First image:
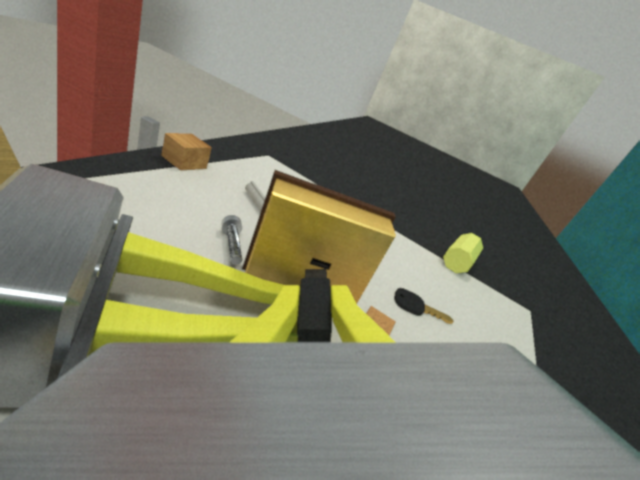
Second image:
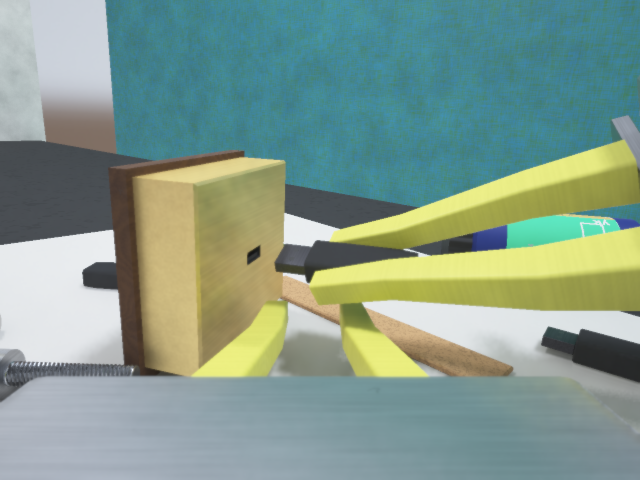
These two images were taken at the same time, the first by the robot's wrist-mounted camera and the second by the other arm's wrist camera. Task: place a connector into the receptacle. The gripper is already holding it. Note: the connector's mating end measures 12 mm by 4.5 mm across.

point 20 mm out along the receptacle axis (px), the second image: [303, 261]
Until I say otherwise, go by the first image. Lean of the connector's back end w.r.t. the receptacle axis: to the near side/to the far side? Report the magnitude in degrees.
1° to the near side
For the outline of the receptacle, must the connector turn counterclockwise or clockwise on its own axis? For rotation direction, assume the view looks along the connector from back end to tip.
clockwise
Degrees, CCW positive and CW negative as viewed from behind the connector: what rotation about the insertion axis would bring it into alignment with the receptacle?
-21°
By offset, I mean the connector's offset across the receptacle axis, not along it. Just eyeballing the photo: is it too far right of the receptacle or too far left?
It's too far left.
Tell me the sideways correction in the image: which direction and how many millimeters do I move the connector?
Right, 2.7 mm
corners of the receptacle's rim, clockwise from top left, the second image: [247, 252], [260, 244], [260, 256], [247, 265]
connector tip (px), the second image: [280, 257]
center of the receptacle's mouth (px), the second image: [254, 254]
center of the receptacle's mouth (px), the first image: [320, 263]
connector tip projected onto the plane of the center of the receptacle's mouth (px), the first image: [316, 259]
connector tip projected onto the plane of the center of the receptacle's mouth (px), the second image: [250, 253]
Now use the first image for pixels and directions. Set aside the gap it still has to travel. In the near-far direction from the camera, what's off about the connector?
It's too near the camera.
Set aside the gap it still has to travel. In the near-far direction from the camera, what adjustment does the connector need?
Move it farther from the camera.
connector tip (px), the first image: [315, 272]
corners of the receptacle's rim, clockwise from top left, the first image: [312, 257], [332, 263], [328, 270], [309, 264]
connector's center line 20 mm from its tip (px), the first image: [315, 294]
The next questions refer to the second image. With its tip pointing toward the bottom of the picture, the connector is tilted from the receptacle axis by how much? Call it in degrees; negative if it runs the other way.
1
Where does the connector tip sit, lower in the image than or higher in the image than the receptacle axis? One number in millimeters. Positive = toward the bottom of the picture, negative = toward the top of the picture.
-0.4
